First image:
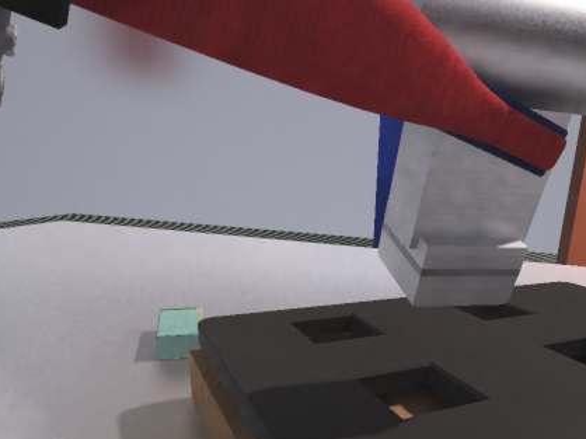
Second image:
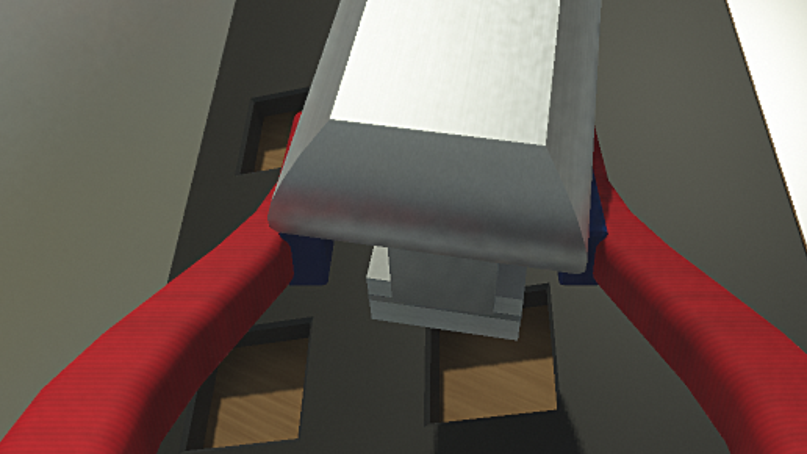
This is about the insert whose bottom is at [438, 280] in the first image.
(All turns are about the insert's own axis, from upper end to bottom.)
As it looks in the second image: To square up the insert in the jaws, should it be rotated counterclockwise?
yes
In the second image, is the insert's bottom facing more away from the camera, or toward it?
away
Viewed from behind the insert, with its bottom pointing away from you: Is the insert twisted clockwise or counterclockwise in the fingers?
clockwise
